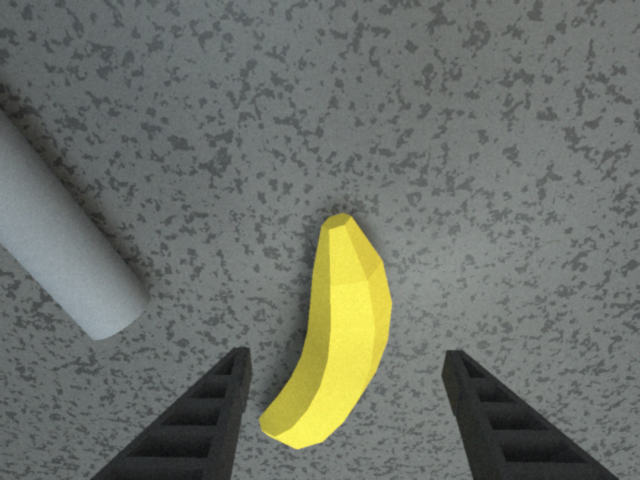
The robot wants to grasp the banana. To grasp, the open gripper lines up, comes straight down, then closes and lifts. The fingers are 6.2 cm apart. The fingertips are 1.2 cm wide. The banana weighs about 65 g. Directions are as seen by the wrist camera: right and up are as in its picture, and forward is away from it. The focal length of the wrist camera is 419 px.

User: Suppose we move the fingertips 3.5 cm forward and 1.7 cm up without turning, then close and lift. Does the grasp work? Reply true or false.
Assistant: true

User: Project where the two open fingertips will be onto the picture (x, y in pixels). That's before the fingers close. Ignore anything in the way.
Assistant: [264, 295] and [417, 296]
